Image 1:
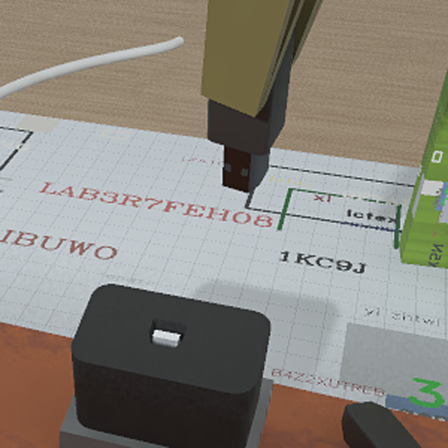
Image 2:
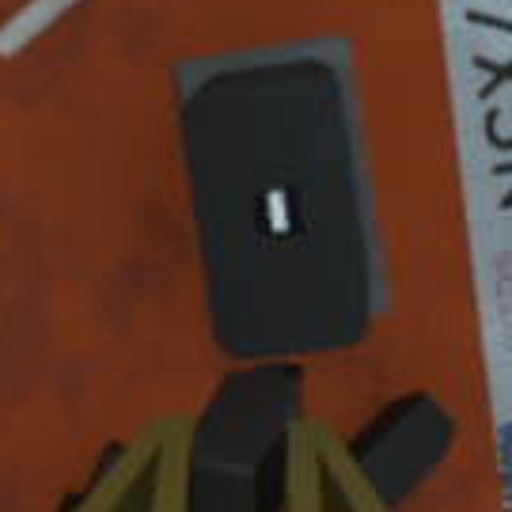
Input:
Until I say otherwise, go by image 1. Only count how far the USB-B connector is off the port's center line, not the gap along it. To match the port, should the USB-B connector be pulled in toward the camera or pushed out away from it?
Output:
Pushed out
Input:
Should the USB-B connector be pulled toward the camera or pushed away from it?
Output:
pushed
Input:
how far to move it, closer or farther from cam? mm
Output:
farther, 2.3 mm
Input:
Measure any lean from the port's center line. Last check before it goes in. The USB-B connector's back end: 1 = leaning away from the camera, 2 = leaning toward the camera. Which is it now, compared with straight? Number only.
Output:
2
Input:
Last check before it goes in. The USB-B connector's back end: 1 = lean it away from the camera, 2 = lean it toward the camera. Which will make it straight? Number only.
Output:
1
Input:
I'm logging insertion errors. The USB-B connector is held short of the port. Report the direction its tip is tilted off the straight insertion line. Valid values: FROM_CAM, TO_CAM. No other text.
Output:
FROM_CAM
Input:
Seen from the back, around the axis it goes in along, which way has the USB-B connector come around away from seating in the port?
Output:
Clockwise
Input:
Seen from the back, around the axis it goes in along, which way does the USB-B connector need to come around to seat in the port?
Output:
Counterclockwise
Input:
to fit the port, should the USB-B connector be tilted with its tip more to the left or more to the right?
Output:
left
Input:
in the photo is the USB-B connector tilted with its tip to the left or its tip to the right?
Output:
right
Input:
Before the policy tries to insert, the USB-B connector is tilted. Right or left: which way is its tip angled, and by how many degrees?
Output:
Right, 2 degrees
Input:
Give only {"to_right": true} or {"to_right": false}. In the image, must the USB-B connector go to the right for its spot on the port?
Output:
{"to_right": false}
